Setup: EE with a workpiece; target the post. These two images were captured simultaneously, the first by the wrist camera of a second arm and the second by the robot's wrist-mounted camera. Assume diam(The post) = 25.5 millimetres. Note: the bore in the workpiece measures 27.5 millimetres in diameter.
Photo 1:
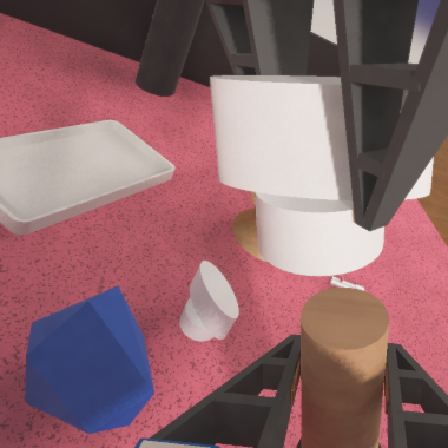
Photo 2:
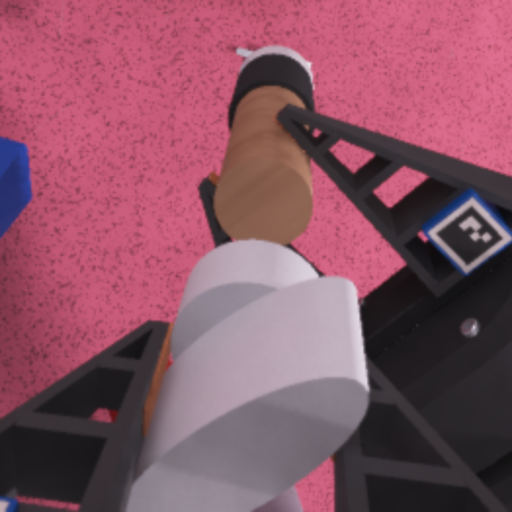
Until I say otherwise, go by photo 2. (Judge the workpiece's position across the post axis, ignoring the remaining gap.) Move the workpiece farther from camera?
No

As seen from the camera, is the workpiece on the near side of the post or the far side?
far

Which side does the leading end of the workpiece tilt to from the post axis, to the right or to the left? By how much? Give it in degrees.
1° right

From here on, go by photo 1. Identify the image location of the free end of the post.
(344, 315)

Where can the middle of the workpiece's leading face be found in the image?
(321, 240)

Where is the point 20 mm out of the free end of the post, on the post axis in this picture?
(347, 254)

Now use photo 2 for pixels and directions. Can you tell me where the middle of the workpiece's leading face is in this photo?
(255, 302)

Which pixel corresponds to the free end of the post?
(263, 204)

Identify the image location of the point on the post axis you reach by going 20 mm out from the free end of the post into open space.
(258, 248)

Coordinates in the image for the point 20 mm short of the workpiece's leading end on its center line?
(246, 371)

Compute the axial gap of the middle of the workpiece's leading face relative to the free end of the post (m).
0.027

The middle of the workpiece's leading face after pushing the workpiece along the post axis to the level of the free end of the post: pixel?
(261, 235)

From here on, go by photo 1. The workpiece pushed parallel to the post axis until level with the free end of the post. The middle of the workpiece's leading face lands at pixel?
(320, 328)

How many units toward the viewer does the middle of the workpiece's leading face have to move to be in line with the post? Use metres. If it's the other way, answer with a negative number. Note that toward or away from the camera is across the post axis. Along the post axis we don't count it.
-0.005

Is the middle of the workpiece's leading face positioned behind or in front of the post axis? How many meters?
0.005 m in front

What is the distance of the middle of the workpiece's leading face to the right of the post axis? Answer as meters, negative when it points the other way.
-0.007

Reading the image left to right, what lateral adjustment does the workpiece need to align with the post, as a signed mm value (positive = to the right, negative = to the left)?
+7 mm
